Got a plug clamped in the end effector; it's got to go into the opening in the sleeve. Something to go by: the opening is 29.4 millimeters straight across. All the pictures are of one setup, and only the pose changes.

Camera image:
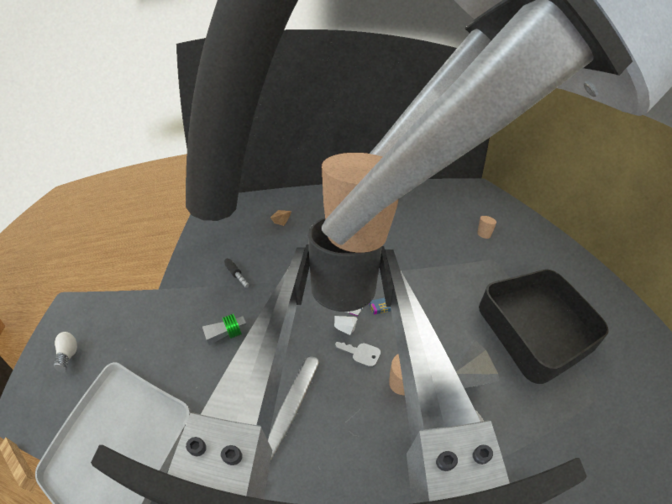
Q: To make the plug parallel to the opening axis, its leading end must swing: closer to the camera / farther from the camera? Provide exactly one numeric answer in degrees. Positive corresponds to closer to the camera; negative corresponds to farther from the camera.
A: 3.0
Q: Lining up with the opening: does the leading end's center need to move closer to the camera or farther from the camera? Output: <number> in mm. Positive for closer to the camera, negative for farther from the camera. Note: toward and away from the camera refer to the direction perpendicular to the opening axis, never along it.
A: -1
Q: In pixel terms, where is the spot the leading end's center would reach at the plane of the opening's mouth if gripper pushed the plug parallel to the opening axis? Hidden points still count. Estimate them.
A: [356, 234]
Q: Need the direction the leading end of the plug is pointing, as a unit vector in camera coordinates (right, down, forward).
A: [-0.04, 0.77, 0.63]

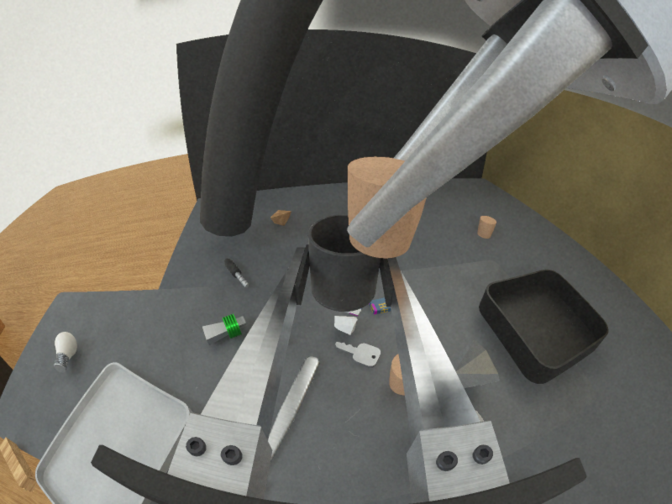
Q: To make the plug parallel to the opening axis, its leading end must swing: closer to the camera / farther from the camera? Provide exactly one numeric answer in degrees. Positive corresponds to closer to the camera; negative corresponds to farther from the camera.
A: 0.5
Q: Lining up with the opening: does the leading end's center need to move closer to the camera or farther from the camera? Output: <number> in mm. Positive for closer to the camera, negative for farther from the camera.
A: -4
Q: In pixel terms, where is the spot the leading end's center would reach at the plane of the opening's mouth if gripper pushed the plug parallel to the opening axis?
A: [379, 240]
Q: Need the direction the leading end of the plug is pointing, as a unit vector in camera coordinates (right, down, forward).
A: [-0.04, 0.80, 0.60]
